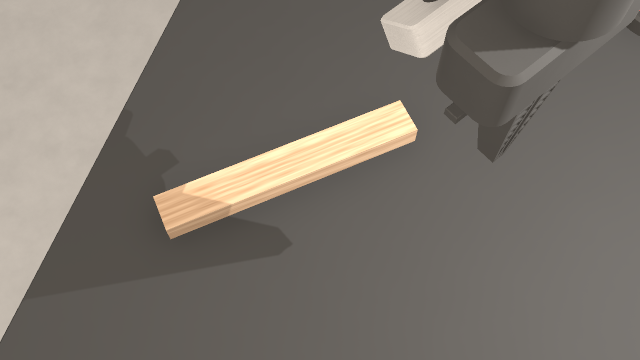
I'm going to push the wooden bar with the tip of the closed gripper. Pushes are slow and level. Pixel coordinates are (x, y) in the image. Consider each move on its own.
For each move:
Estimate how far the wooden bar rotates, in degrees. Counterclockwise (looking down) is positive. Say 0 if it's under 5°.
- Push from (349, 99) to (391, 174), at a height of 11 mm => -28
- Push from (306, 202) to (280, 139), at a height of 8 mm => 16
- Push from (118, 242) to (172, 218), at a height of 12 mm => 0
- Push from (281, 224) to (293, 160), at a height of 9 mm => 0
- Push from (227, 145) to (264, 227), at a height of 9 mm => 32
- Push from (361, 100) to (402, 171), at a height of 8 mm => -27
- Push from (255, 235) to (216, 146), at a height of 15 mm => -31
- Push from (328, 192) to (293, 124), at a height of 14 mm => 29
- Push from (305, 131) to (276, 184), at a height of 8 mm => 0
